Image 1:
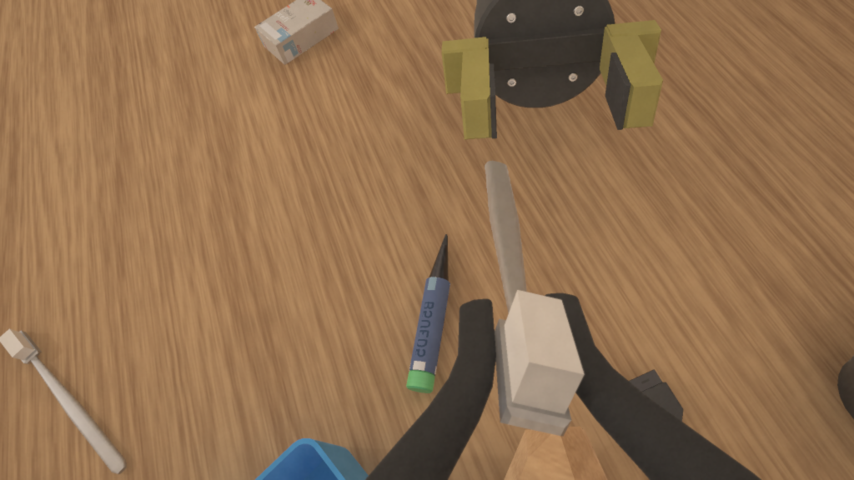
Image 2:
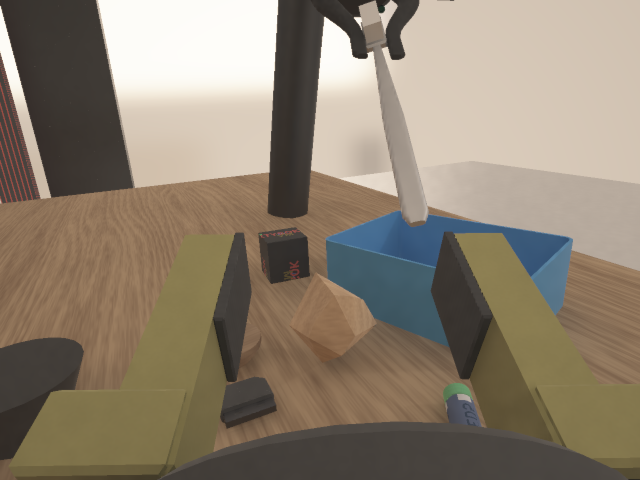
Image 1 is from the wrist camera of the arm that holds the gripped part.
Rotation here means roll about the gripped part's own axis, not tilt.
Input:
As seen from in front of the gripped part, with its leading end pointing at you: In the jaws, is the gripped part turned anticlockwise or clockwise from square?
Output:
Anticlockwise
